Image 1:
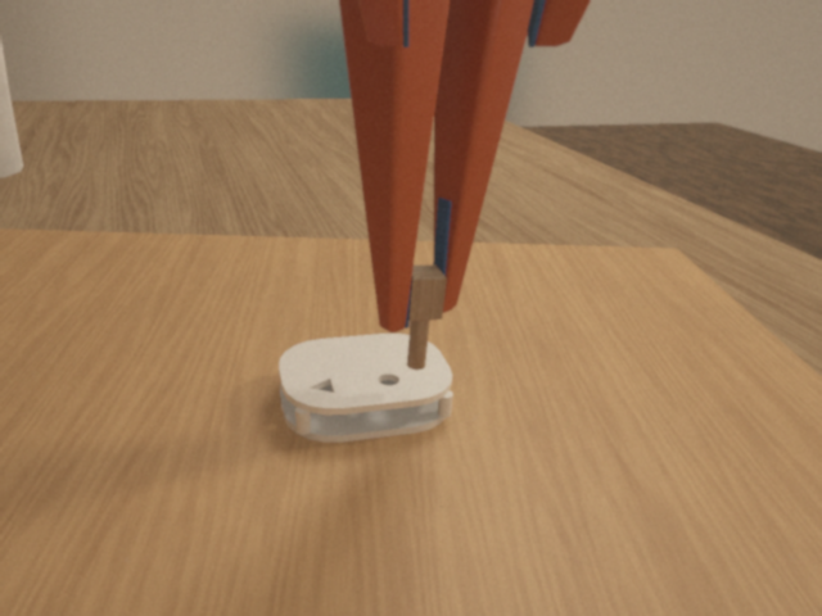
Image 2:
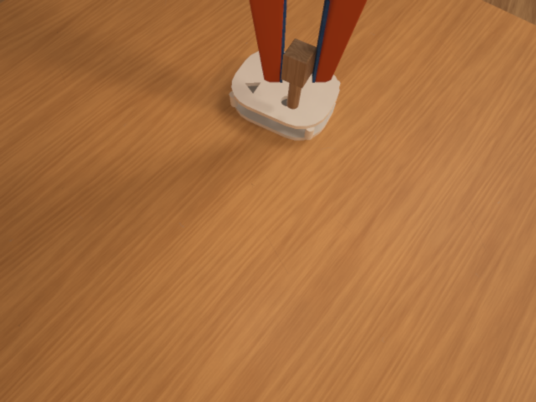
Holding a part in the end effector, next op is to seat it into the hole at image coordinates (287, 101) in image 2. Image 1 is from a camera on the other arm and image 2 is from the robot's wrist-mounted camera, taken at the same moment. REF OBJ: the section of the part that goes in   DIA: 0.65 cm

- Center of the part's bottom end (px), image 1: [416, 365]
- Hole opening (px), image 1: [388, 379]
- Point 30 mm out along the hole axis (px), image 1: [392, 305]
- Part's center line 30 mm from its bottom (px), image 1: [423, 285]
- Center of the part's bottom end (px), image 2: [292, 104]
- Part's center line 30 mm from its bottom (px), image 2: [299, 59]
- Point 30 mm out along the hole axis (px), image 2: [290, 59]
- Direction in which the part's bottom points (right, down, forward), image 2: [-0.02, 0.38, 0.93]
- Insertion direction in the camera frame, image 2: [0.00, 0.38, 0.93]
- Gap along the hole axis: 0.0107 m
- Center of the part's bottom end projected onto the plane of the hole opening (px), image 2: [291, 116]
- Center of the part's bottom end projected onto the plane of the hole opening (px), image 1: [414, 391]
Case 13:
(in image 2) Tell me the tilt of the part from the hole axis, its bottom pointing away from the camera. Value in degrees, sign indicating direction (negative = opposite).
0
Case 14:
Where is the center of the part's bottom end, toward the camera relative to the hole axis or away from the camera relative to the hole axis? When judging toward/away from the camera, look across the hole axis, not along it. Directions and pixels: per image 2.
Toward
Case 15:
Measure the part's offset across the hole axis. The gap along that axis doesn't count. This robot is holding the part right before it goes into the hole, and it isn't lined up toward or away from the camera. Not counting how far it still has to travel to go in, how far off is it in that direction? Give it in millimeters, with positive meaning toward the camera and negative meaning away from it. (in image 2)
+11.0 mm
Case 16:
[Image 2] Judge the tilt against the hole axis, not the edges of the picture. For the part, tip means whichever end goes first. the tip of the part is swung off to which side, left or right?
left
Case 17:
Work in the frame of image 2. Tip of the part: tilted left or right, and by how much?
Left by 2°
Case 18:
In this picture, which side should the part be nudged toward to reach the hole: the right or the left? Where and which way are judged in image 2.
It should be nudged toward the left.
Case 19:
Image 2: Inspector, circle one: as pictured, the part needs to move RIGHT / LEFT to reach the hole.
Left
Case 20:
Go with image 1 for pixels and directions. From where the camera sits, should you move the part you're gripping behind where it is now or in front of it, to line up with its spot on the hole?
Behind
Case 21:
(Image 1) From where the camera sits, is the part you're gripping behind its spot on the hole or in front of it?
In front
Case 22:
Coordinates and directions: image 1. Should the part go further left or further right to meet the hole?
left
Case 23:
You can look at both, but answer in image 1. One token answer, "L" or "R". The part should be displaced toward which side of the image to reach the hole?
L
